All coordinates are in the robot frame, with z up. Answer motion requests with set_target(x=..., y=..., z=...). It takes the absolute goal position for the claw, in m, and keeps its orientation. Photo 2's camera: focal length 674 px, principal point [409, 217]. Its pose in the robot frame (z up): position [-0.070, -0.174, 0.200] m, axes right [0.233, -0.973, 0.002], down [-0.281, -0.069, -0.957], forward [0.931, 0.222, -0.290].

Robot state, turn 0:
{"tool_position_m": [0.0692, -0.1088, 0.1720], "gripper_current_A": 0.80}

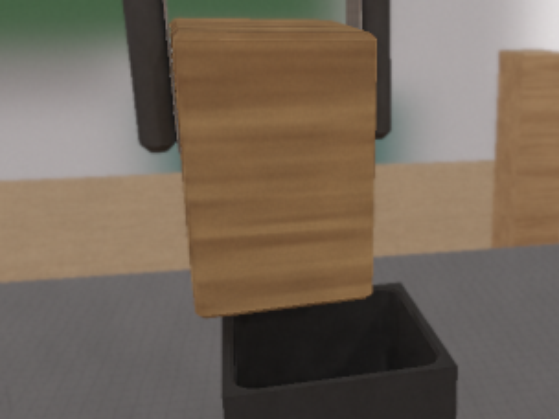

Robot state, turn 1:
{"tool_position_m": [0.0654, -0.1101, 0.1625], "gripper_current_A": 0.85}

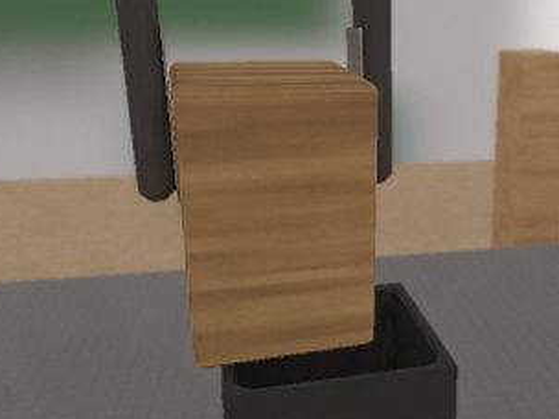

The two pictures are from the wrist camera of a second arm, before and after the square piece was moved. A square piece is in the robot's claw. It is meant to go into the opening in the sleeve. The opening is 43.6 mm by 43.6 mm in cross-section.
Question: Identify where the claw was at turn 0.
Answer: [0.0692, -0.1088, 0.1720]
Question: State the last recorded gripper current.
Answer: 0.85 A
